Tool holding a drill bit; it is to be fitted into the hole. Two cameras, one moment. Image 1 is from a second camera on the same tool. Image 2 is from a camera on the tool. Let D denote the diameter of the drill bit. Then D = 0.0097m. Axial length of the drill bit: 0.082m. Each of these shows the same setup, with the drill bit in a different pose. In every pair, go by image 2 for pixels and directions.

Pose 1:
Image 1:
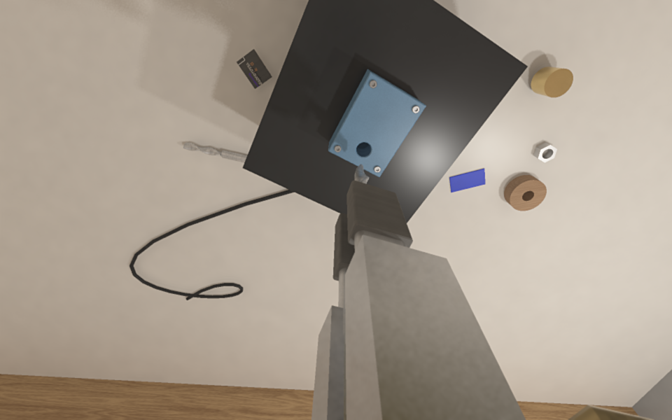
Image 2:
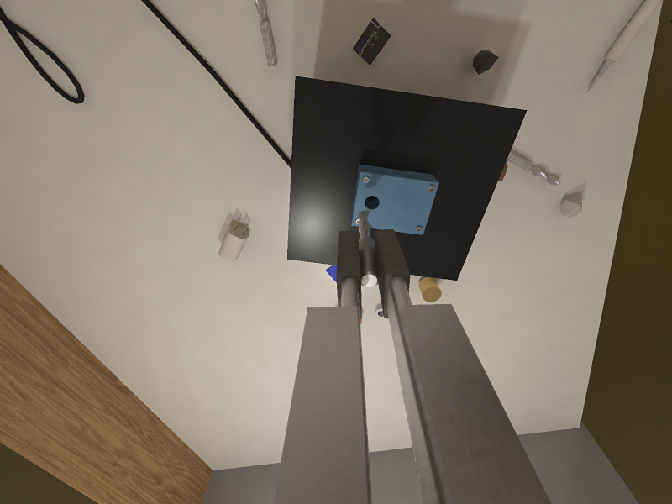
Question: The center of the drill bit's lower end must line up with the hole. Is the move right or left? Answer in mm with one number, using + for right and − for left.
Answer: 7
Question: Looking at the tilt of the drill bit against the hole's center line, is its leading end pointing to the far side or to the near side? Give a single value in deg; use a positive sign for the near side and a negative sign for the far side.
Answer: 0.6
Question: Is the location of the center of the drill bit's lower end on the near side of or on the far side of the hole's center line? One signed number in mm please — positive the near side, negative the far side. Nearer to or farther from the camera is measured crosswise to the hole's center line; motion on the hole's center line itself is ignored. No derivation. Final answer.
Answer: 3
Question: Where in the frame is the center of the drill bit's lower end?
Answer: (364, 213)
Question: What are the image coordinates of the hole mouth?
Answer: (372, 202)
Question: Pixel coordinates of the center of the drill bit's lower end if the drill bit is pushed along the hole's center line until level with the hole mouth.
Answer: (362, 201)
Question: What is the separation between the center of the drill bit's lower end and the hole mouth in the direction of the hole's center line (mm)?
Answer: 25 mm

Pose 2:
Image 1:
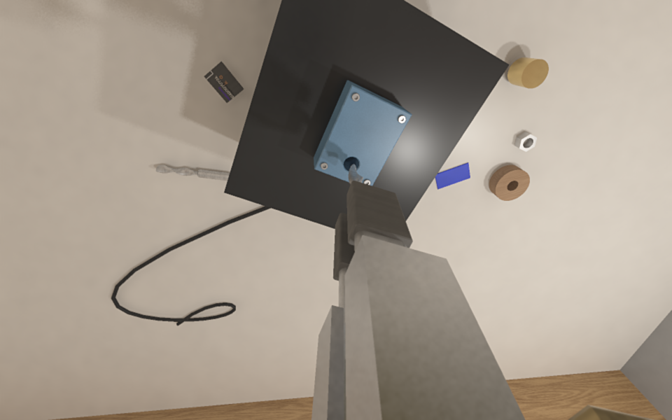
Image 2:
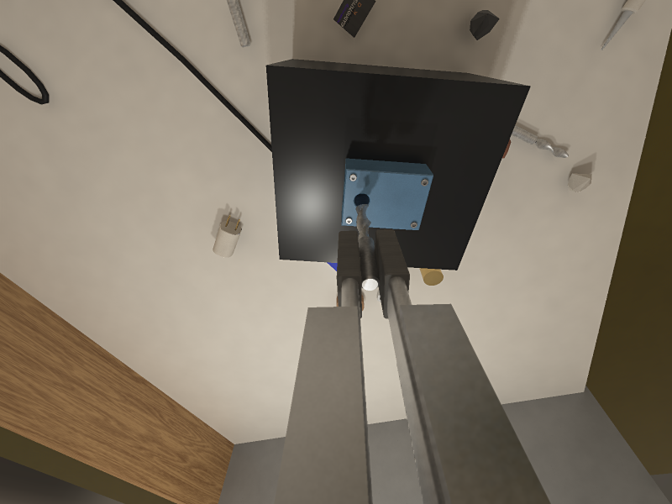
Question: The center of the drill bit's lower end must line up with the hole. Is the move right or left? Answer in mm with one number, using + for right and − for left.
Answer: 0
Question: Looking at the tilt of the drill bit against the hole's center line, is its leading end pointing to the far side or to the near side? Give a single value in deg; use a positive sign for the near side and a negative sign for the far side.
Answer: 0.1
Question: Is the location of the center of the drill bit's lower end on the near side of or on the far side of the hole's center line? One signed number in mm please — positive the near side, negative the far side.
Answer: 0
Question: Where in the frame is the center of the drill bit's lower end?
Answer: (362, 207)
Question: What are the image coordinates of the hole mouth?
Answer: (361, 200)
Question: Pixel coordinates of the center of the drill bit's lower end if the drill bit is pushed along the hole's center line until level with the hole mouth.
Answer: (361, 200)
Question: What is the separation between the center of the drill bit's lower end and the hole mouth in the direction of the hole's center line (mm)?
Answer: 10 mm
